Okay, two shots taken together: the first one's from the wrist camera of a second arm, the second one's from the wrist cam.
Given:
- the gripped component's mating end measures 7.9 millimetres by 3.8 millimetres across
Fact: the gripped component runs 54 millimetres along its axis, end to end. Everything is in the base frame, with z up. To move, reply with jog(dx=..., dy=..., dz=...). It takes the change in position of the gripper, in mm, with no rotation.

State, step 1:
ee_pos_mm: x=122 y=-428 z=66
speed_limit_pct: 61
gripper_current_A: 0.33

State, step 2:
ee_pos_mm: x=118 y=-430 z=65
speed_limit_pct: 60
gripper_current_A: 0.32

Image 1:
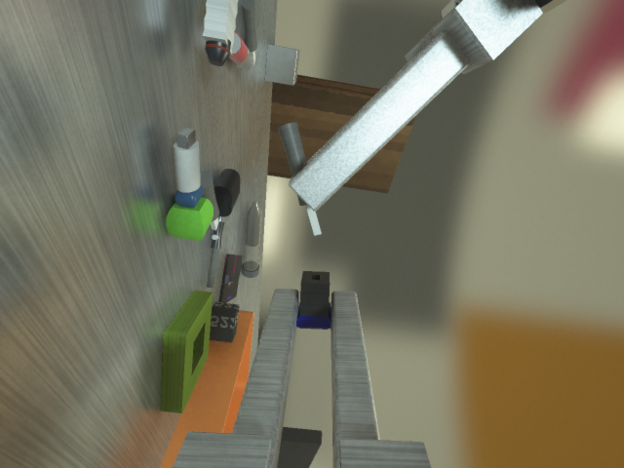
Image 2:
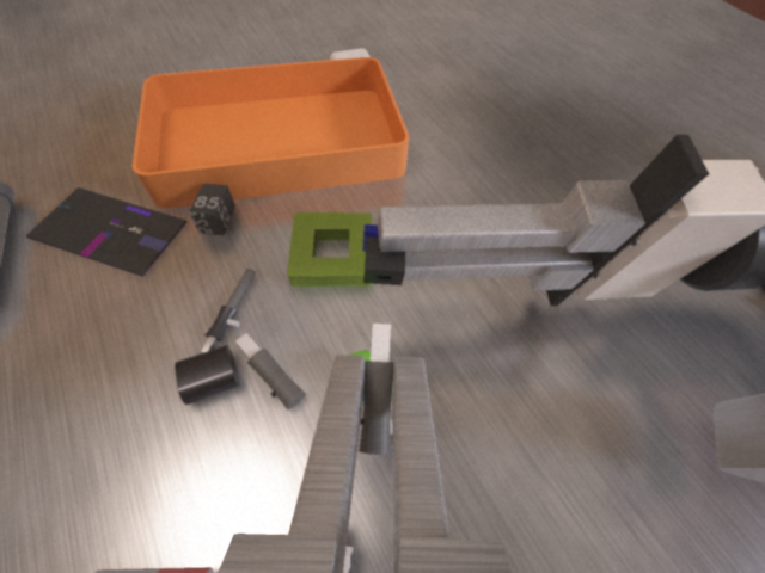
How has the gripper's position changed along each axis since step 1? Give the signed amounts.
x=-4 y=-2 z=-1
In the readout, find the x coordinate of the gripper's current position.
118
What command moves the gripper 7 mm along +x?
jog(dx=7, dy=0, dz=0)
